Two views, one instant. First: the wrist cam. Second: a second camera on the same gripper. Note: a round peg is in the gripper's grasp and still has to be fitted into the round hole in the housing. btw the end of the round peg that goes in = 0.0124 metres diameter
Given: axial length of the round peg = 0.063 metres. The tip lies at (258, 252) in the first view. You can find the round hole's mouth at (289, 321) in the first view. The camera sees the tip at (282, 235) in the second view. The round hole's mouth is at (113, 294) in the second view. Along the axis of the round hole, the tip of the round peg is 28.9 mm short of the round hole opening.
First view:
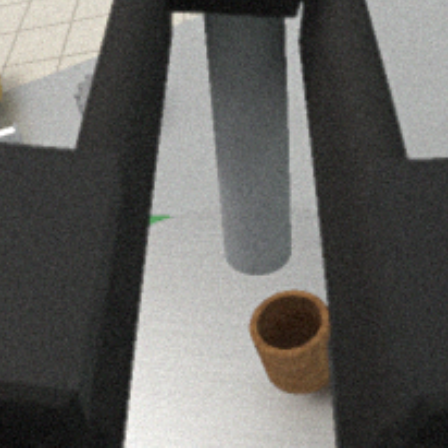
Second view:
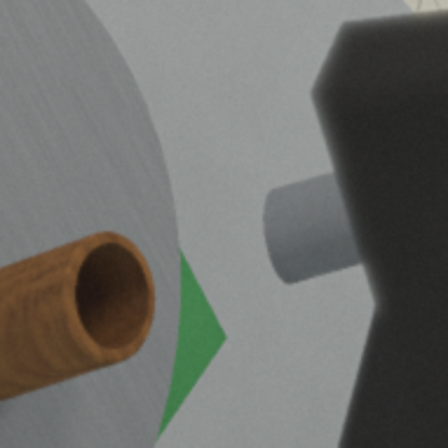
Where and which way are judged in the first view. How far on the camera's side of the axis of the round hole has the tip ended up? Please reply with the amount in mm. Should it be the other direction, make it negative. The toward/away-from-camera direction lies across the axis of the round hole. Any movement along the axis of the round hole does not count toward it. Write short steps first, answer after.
The first view: tip at (258, 252), round hole at (289, 321)
The second view: tip at (282, 235), round hole at (113, 294)
Let g be the gap along the axis, d the offset away from the first view's camera, and s the offset to the right in the first view
s ≈ -1.5 mm
In the first view it looks 14.6 mm out along the axis: 0.54 g + 0.84 d + 0.01 s = 14.6
In the second view it looks 20.8 mm out along the axis: 0.76 g + 0.44 d + 0.48 s = 20.8
Solving: g = 29.1 mm, d = -1.3 mm
=> +1.3
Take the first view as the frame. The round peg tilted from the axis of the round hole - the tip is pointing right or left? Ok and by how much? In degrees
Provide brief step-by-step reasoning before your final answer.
Tip at (258, 252)
50 mm back along its center line: (244, 14)
If it were straight, that would be at (190, 44)
The difference has a component of 61.6 px right
At about 6.73 px/mm, that's 61.6 / 6.73 = 9.2 mm
Its tail end leans asin(9.2 / 50) = 11° that way, so its tip points left
=> Left, 11°
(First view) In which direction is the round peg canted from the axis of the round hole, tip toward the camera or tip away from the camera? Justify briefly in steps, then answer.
If it were straight, the round peg would be seen about 39° from end-on
It's seen about 45° from end-on
Its tail end leans 45 - 39 = 6° away from the camera, so its tip points toward the camera
=> Toward
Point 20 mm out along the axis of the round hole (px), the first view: (272, 271)
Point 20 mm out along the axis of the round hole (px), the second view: (234, 253)
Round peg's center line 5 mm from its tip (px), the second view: (318, 225)
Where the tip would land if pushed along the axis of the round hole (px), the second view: (104, 297)
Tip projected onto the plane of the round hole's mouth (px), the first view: (284, 328)
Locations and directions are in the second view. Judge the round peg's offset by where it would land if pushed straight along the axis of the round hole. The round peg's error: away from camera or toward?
Toward the camera.
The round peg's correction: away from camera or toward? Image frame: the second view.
Away from the camera.
